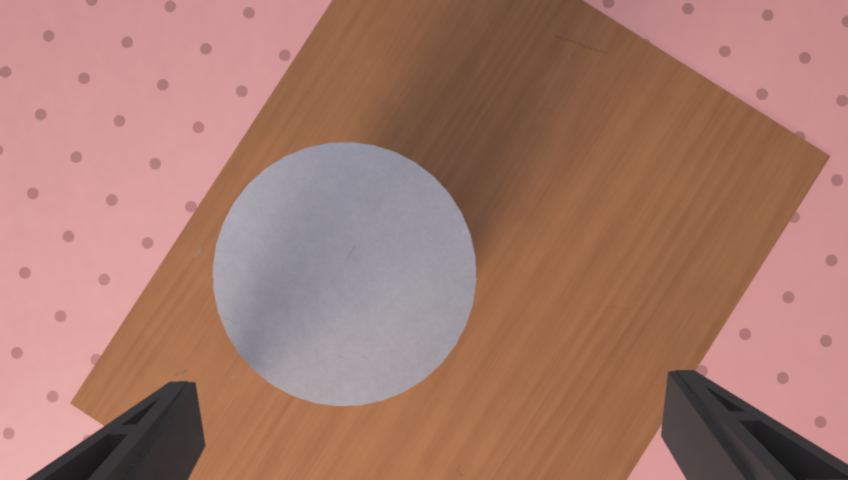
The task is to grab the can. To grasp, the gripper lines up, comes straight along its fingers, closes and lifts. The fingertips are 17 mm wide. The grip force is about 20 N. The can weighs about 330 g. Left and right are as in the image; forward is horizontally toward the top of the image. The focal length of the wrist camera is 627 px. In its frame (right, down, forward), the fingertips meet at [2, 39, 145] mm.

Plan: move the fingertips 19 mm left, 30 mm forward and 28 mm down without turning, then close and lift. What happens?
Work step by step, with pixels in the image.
Open fingertips: [172, 279] and [556, 270]
Their height above the table: 104 mm
Way in: clear.
The fingers overlap it by 22 mm from their tips.
Width at the pads: 65 mm
Once gripped, the pads press on it head-on.
Weight: about 330 g
Center of mass: [367, 268]
The pads can hold that.
Answer: It's held firmly, and lifts cleanly.
